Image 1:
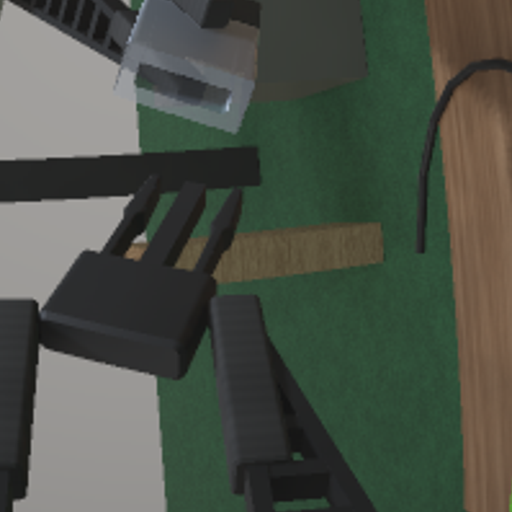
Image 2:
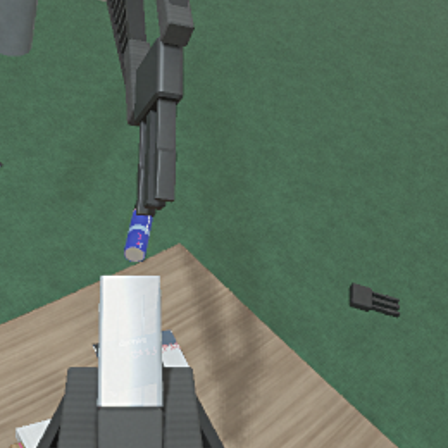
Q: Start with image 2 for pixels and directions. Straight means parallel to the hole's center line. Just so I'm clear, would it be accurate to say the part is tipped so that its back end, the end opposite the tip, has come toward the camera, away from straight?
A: Yes
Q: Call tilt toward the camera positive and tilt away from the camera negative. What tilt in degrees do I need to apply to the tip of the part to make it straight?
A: +11°
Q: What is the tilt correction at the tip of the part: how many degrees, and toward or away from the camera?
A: 11° toward the camera
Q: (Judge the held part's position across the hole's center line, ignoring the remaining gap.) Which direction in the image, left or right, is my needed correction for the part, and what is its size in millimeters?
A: Left, 6.8 mm
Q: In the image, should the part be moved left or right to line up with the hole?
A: Left
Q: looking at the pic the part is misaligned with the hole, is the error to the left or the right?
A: to the right
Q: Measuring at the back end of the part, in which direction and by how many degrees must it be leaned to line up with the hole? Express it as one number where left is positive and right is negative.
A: +3°
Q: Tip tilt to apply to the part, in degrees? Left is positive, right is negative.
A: -3°
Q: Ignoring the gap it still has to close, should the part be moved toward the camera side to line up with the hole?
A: Yes
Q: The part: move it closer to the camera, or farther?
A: Closer
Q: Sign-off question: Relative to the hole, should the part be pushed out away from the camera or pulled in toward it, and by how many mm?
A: In toward the camera, 8.2 mm
